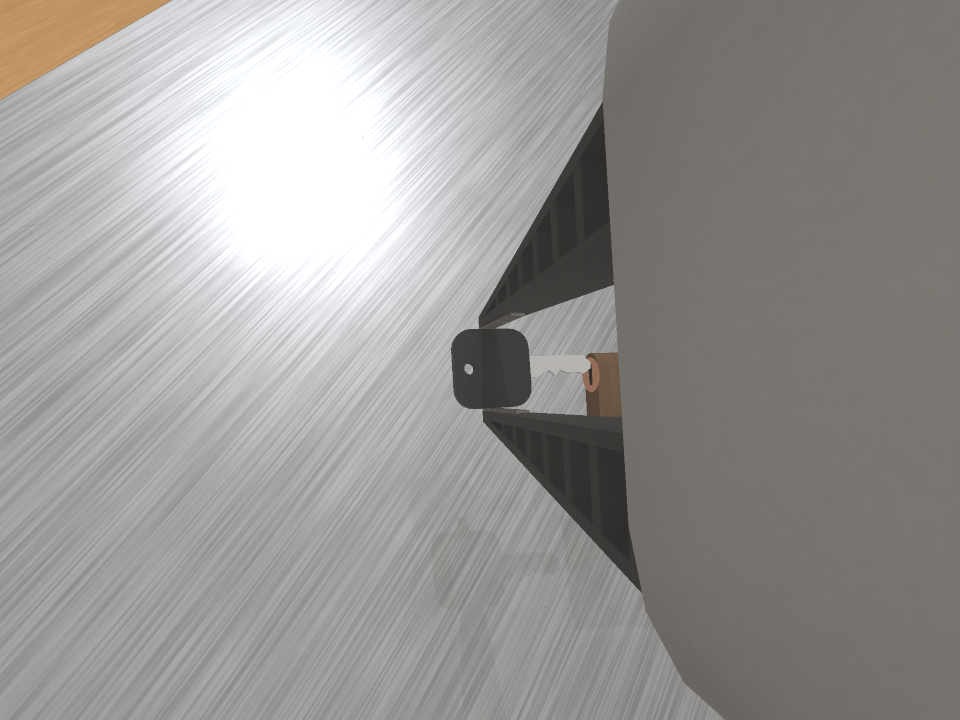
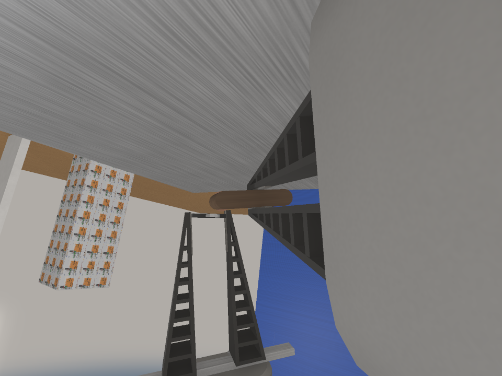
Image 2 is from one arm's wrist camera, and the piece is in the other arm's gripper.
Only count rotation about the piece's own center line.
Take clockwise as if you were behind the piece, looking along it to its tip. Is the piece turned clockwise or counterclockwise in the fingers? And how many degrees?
4 deg counterclockwise
